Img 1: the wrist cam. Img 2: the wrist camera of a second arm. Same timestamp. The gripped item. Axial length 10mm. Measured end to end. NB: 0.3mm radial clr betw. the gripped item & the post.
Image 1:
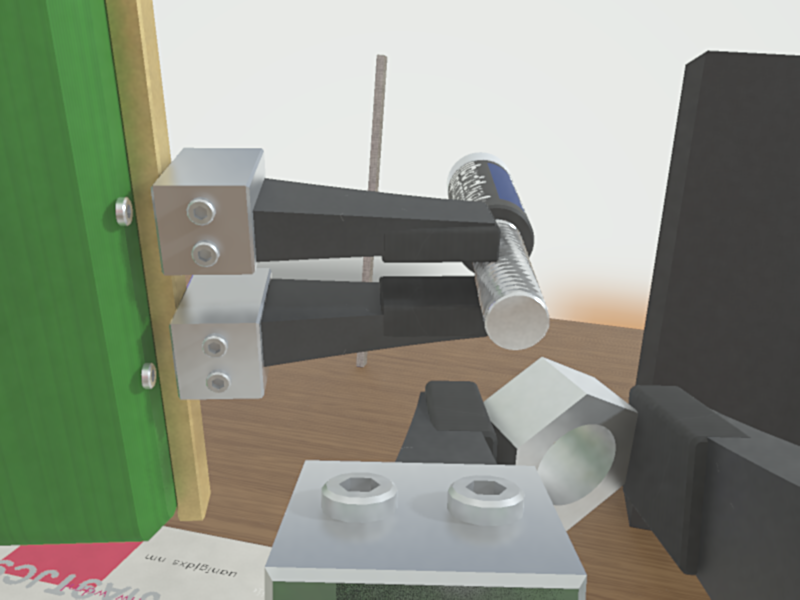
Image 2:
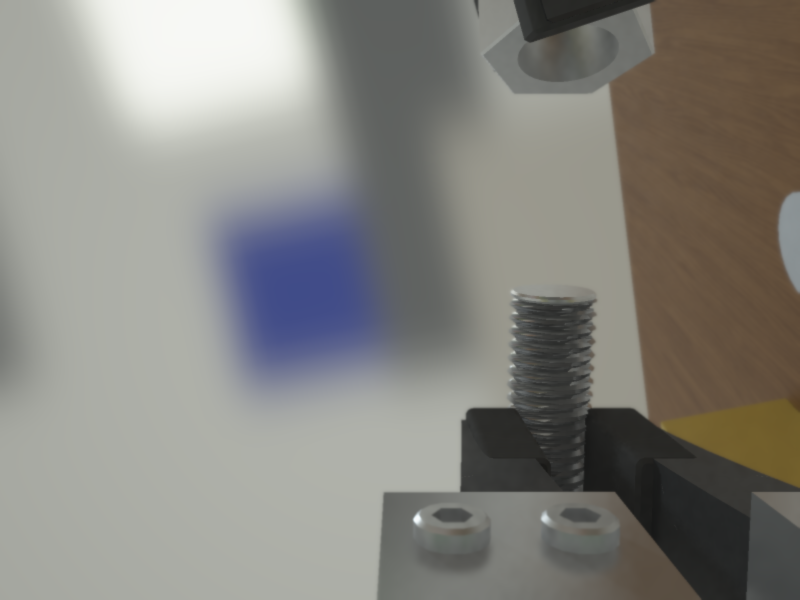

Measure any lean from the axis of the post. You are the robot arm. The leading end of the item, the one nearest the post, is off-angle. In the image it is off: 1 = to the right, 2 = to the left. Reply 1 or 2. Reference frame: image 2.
1
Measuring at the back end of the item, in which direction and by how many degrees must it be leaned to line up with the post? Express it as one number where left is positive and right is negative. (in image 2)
-5°
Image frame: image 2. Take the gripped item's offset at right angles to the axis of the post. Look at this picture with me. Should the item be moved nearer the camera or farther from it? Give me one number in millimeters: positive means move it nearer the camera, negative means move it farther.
-2 mm
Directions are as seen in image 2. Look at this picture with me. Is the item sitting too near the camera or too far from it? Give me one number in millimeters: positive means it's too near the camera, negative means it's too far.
+2 mm
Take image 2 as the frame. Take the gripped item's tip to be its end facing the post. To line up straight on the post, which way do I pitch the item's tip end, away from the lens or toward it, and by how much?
Away from the lens, 25°
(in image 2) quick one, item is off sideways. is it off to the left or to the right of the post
to the right
